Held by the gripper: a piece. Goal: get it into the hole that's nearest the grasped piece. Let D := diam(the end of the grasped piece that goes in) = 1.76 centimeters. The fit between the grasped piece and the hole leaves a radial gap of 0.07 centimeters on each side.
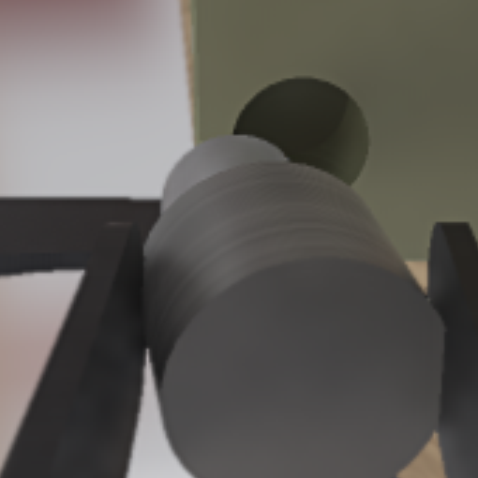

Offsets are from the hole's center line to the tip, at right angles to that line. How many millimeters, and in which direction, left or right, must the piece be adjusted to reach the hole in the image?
10.3 mm, right
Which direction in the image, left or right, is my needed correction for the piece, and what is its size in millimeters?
Right, 10.3 mm
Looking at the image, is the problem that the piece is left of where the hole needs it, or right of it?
It's left of it.
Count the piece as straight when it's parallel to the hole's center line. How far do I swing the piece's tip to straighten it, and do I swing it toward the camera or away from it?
3°, away from the camera
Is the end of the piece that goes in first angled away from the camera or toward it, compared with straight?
toward
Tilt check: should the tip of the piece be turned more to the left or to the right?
right
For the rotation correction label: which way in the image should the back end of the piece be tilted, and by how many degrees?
Left, 6°
